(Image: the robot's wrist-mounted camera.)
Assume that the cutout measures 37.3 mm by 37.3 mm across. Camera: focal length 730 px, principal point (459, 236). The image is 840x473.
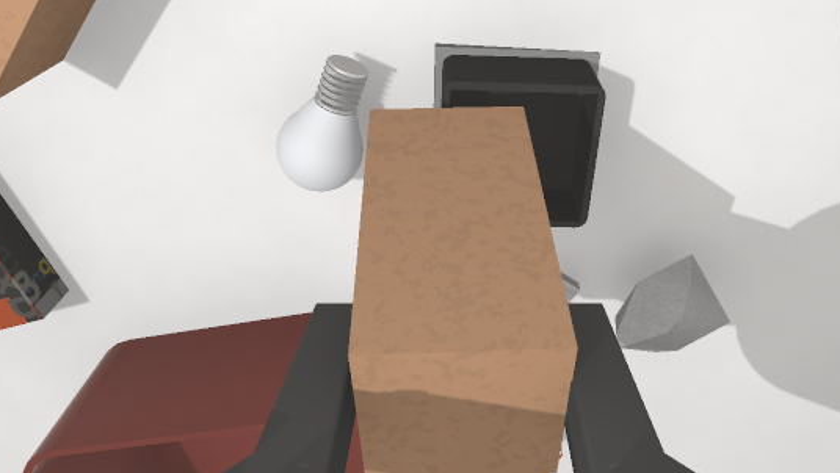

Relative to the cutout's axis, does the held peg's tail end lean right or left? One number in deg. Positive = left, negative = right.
-1

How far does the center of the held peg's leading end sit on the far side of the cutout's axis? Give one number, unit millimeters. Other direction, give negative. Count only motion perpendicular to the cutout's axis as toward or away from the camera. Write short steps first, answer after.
Tip at (447, 170), cutout at (518, 159)
Gap along the axis ≈ 6.5 mm
Pushed straight in, it lands at (447, 159)
Its miss has a component of 7.2 px closer to the camera
Scale that way ≈ 3.44 px/mm
Offset = 7.2 / 3.44 = 2.1 mm
=> -2.1

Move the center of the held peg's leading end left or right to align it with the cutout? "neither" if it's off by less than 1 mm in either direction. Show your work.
Tip at (447, 170), cutout at (518, 159)
Gap along the axis ≈ 6.5 mm
Pushed straight in, it lands at (447, 159)
Its miss has a component of 71.1 px left
Scale that way ≈ 3.8 px/mm
Offset = 71.1 / 3.8 = 18.7 mm
=> right

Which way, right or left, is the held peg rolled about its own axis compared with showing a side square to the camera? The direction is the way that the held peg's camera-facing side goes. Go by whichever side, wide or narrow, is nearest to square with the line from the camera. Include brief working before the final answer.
Across its tip, its midline runs from (375, 172) to (518, 169)
Square to the camera, that would run from (375, 175) to (519, 166)
So it's rolled about 3° right
=> right

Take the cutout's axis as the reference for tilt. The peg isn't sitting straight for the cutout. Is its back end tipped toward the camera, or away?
Away
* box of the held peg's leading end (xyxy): [369, 106, 523, 227]
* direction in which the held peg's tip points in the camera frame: [-0.05, -0.65, 0.76]
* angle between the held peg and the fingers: 14°
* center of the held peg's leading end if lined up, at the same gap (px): (520, 170)
